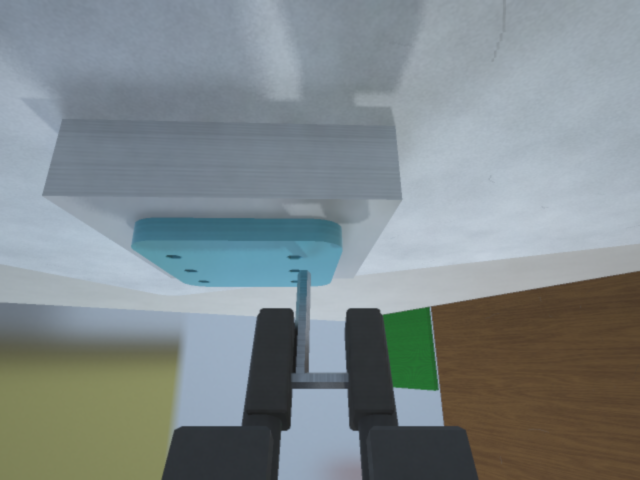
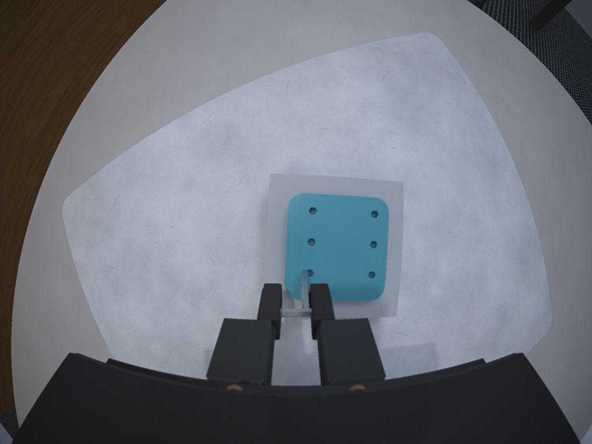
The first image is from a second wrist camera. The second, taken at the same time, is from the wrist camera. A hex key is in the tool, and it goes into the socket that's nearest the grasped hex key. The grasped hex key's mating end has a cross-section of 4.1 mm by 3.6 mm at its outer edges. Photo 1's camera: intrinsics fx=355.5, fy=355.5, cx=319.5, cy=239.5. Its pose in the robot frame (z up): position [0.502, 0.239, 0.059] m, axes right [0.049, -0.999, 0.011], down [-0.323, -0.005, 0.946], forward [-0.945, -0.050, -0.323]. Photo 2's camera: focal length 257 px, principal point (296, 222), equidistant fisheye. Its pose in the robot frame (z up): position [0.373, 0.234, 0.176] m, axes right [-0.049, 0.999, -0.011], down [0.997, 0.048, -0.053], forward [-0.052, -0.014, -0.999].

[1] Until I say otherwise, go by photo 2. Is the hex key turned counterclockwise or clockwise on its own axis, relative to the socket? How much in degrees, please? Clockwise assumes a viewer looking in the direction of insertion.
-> Hard to tell from this view: somewhere between 9° clockwise and 25° counterclockwise. I'd look again from closer, or from another side.
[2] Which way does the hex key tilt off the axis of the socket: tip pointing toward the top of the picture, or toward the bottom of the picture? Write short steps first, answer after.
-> Tip at (304, 272)
30 mm back along its center line: (306, 307)
If it were straight, that would be at (306, 282)
The difference has a component of 27.0 px toward the bottom of the picture
At about 2.12 px/mm, that's 27.0 / 2.12 = 12.7 mm
Its tail end leans asin(12.7 / 30) = 25° that way, so its tip points toward the top of the picture
=> up
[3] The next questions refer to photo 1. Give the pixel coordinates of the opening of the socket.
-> (294, 257)
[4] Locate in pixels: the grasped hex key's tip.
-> (304, 273)
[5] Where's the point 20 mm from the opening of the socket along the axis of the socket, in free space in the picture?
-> (293, 322)
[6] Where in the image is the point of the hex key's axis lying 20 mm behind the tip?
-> (302, 330)
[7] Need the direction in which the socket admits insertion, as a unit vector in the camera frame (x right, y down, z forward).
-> [-0.01, -0.95, 0.32]
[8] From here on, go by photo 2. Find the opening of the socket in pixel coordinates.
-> (309, 273)
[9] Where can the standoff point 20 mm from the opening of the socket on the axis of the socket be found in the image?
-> (311, 279)
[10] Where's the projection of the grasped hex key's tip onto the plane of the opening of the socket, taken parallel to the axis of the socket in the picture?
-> (304, 271)
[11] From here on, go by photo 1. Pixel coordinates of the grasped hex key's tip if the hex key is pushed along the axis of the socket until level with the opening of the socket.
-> (304, 258)
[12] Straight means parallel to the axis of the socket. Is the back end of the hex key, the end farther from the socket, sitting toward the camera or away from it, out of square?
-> Toward the camera
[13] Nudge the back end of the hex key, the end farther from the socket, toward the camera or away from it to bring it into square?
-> Away from it
